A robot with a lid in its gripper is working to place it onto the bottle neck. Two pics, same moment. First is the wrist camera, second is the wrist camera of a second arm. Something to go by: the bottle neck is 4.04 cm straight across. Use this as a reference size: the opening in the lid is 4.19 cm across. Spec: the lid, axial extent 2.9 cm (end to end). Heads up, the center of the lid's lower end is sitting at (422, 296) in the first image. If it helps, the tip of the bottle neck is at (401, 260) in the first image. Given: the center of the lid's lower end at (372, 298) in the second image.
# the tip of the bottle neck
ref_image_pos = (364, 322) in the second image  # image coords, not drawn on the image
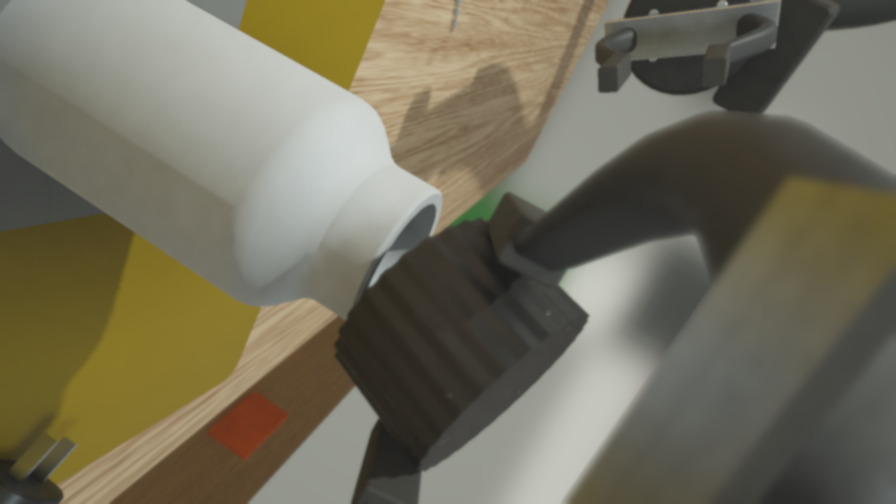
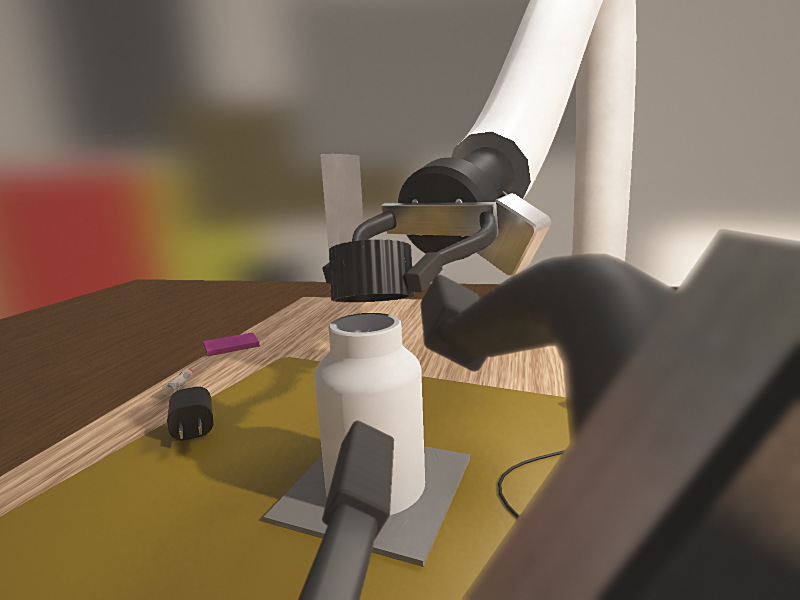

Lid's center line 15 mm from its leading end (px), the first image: (464, 344)
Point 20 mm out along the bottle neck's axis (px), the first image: (468, 301)
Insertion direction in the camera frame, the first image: [-0.85, -0.51, 0.16]
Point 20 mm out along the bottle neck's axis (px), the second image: (362, 287)
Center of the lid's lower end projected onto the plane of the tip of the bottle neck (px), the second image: (373, 316)
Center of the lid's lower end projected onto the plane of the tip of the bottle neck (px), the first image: (382, 271)
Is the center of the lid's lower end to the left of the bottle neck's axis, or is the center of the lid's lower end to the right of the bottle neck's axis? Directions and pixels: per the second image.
Right
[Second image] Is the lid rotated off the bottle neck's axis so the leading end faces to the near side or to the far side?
Near side
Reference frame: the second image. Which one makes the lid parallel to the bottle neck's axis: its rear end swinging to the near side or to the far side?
Near side
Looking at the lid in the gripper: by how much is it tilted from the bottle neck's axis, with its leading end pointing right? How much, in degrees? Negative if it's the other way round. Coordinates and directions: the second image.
-0.6
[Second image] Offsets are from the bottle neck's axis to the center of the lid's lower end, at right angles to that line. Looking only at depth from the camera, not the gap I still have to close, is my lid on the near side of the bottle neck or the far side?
It's on the far side.
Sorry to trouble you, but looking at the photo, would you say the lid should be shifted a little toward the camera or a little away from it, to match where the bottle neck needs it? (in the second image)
toward
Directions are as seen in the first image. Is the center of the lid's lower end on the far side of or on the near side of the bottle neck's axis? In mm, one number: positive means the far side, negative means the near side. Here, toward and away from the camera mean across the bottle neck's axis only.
-10
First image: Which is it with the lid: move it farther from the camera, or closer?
Move it farther from the camera, 10 mm.
